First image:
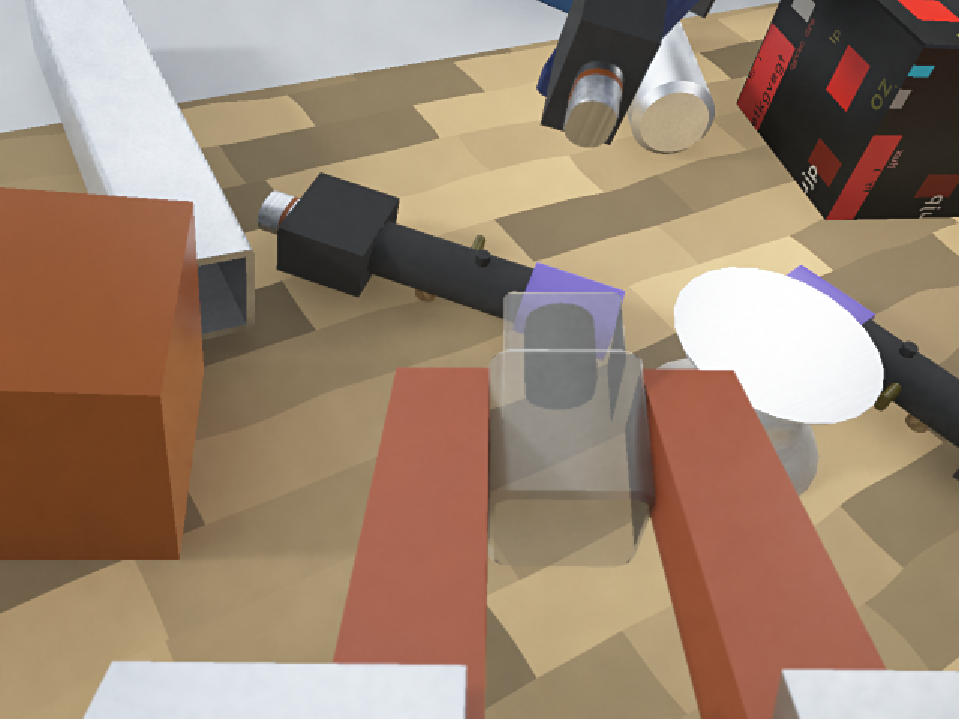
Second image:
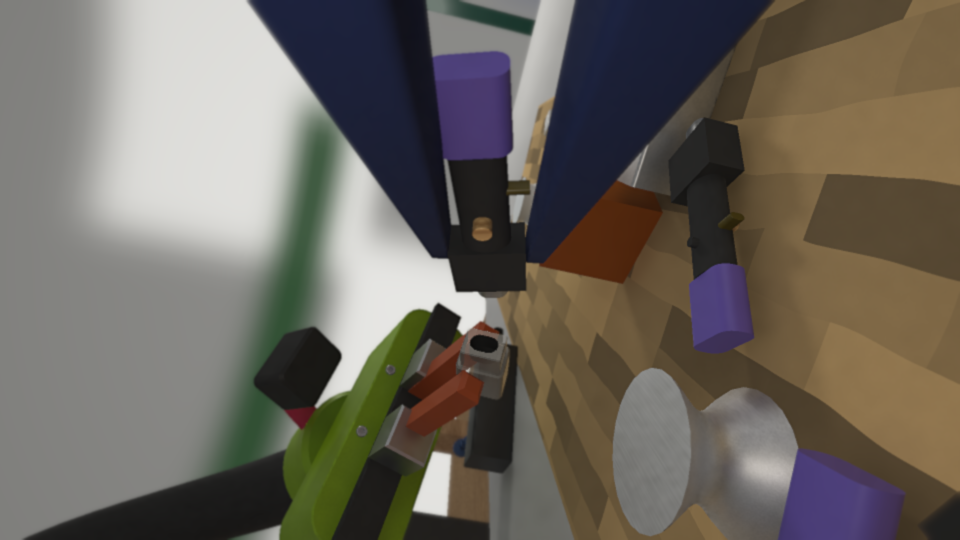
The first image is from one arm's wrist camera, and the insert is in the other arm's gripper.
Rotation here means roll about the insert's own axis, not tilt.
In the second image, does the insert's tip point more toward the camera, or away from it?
away
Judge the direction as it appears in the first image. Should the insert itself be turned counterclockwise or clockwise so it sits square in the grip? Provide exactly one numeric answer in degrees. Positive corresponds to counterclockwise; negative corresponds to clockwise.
1
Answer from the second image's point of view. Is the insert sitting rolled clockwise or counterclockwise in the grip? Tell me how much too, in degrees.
counterclockwise, 1°
